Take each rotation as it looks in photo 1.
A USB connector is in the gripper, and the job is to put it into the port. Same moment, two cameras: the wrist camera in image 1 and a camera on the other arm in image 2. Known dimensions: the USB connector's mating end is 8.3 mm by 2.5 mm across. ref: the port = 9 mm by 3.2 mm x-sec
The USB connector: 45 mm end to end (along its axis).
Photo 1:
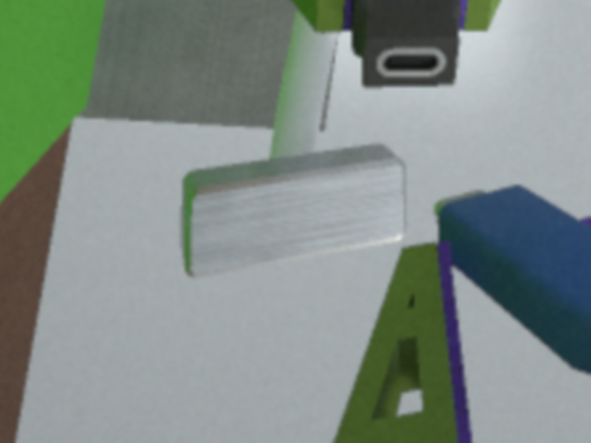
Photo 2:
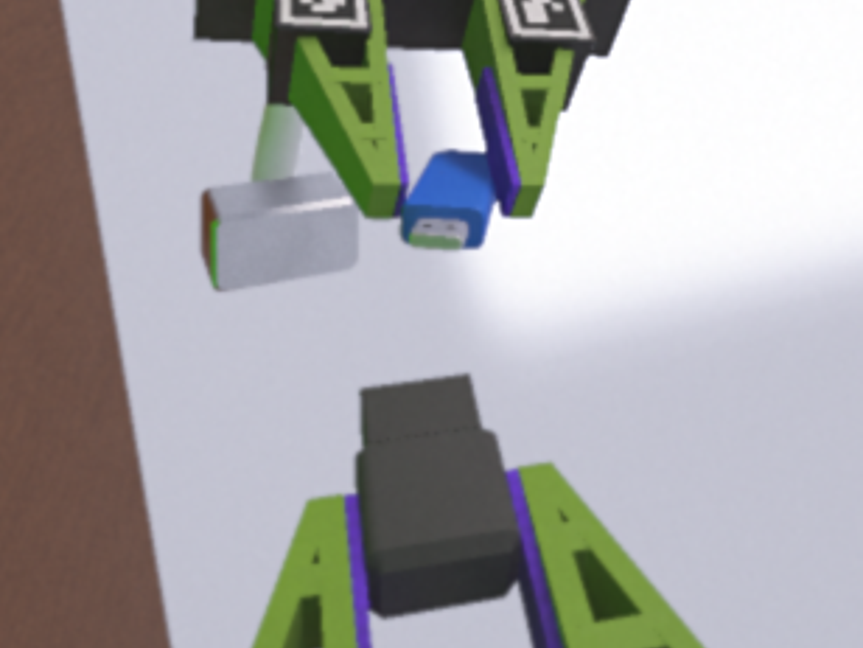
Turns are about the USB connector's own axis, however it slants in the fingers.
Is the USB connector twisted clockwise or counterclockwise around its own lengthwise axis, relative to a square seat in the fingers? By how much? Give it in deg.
clockwise, 3°
